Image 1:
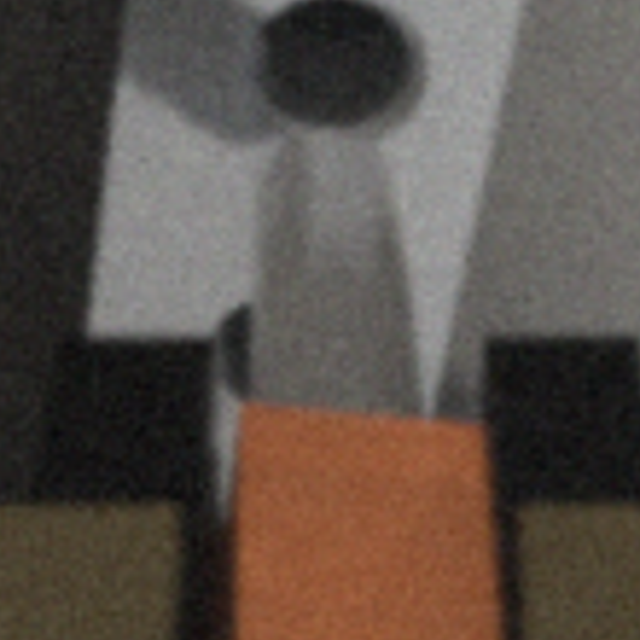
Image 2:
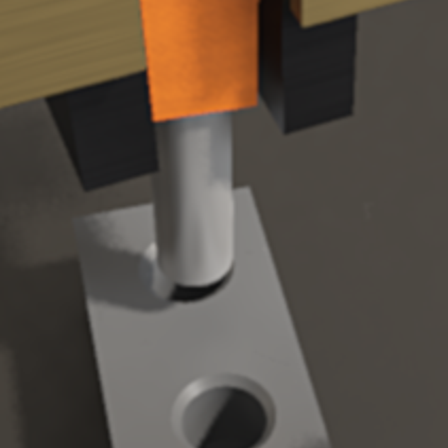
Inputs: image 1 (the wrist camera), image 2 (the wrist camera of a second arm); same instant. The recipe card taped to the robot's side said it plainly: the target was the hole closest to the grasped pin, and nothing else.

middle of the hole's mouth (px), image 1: [331, 70]
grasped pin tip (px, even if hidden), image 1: [328, 186]
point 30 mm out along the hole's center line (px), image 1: [328, 314]
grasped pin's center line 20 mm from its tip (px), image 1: [336, 355]
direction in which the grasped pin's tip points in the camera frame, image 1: [-0.03, -0.55, 0.83]
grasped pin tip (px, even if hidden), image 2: [194, 262]
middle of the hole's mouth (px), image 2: [186, 267]
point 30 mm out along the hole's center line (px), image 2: [171, 121]
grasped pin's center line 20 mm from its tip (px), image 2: [190, 162]
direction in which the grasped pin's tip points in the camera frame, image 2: [-0.01, 0.68, 0.74]
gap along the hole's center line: 7.1 mm
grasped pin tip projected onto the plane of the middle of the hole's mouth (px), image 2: [197, 293]
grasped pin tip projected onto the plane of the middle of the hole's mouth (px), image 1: [328, 133]
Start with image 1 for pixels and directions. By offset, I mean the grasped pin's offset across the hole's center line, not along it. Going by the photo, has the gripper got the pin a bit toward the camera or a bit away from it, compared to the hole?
A bit away from the camera, 5.6 mm.
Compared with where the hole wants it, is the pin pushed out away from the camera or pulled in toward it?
Pushed out
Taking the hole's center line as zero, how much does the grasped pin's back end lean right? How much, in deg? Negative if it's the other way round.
+2
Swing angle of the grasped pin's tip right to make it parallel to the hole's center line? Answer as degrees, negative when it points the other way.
+2
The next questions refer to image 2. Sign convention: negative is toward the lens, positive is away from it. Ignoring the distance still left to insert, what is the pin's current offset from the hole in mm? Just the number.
-5.4
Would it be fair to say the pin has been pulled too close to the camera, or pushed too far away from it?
pulled
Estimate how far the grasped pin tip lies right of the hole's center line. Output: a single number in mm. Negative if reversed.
+1.3
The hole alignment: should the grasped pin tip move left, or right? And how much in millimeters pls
1.3 mm left
